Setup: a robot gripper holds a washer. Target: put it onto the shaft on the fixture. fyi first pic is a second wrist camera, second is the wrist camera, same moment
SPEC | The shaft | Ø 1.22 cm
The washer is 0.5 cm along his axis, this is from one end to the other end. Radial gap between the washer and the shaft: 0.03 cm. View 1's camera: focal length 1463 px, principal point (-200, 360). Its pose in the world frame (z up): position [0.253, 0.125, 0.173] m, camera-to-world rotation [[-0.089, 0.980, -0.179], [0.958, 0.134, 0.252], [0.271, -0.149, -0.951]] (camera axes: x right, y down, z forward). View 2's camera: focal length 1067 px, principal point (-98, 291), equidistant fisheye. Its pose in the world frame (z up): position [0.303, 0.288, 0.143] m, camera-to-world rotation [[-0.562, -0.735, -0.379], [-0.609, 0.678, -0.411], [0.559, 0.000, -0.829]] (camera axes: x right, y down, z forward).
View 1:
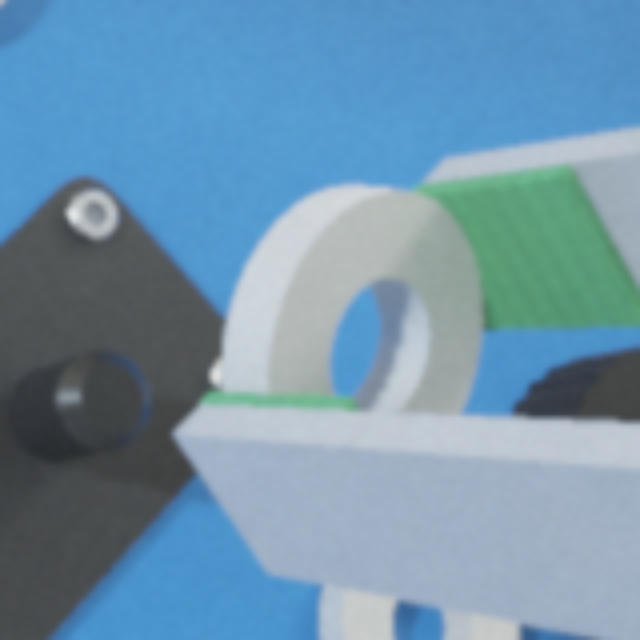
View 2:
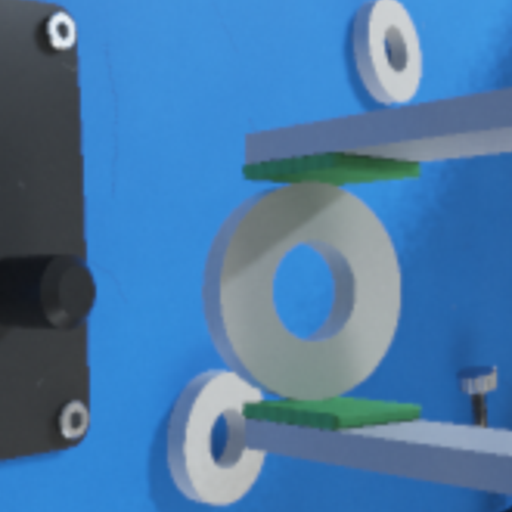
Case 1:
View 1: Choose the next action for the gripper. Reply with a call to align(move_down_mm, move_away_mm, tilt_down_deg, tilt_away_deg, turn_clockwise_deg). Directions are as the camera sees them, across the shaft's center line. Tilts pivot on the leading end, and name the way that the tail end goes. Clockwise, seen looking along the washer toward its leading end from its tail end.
align(0.0, 0.1, -21, -11, 0)
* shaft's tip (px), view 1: (112, 398)
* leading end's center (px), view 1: (331, 340)
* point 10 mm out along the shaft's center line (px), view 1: (155, 387)
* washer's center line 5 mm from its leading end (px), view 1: (378, 350)
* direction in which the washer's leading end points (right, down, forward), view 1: [-0.50, -0.17, 0.85]
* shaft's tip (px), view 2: (77, 291)
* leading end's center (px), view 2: (294, 291)
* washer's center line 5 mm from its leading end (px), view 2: (314, 291)
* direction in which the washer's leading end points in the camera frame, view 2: [-0.18, 0.00, 0.98]
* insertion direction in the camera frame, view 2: [-0.56, 0.00, 0.83]
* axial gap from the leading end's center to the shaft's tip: 41.6 mm
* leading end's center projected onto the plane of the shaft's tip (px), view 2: (77, 291)
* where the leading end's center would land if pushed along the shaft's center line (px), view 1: (111, 398)
